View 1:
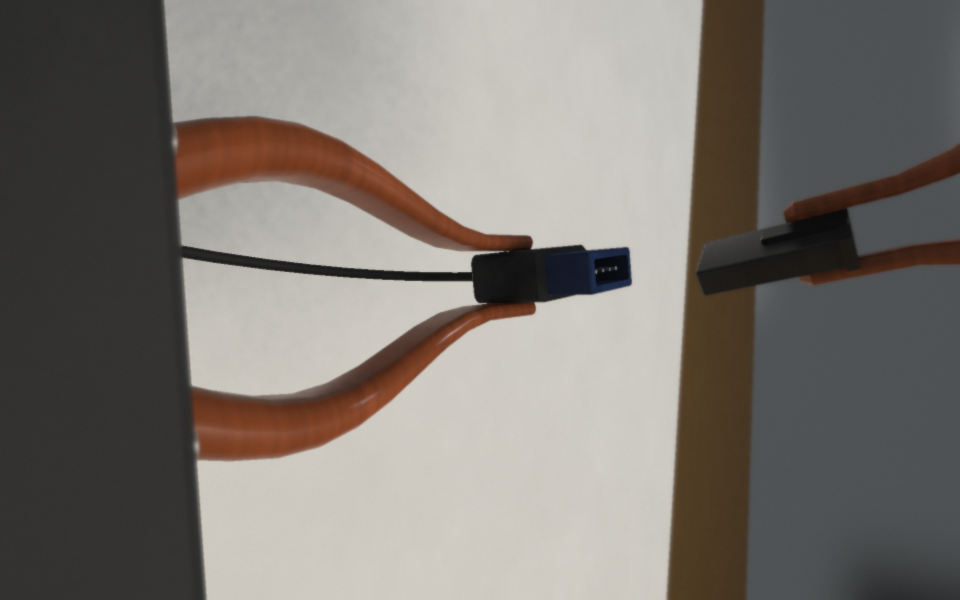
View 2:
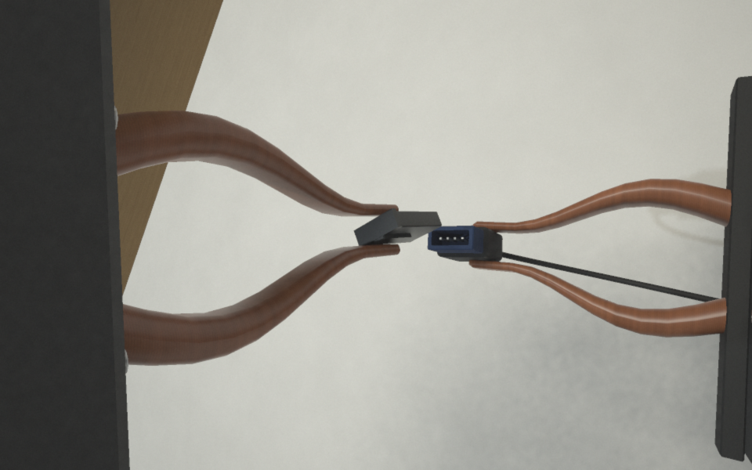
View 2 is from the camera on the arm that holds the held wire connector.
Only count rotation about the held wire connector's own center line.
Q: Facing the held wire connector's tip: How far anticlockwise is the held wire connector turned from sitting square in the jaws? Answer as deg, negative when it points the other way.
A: -22
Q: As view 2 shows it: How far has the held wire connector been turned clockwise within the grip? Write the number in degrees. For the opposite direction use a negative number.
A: -22
